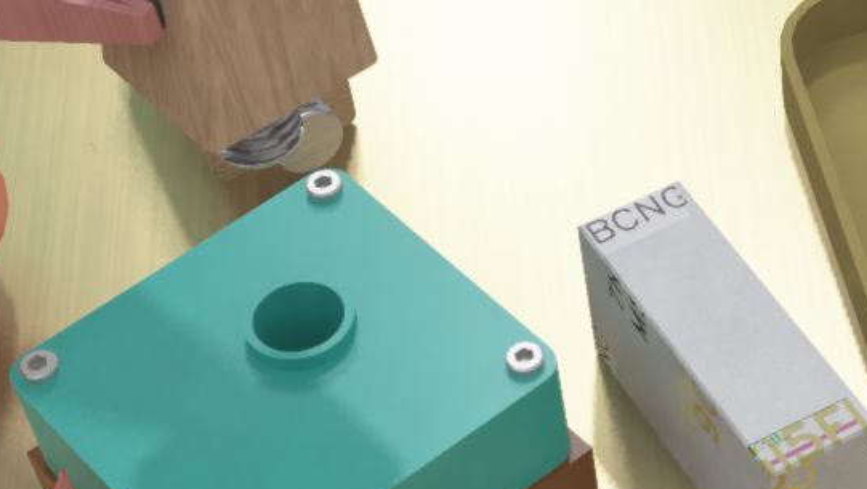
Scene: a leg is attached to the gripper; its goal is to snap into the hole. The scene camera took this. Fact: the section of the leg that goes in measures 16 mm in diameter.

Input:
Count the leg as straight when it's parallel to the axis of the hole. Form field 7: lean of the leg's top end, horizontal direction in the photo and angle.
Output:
Right, 2°
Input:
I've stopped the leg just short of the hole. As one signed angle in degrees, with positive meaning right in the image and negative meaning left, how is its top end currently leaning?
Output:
2°
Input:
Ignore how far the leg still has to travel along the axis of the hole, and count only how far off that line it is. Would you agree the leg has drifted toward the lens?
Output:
No
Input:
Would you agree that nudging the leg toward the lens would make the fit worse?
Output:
No
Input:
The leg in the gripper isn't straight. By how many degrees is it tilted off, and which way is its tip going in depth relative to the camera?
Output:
2°, tip toward the camera
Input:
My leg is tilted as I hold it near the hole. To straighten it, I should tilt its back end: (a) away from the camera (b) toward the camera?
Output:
b
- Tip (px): (259, 140)
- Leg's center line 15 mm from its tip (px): (243, 71)
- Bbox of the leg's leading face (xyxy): [216, 112, 301, 168]
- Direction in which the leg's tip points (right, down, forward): [0.04, 0.66, 0.75]
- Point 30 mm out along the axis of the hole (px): (264, 198)
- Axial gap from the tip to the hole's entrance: 33.9 mm
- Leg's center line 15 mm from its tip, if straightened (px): (240, 74)
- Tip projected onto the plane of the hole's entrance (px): (297, 275)
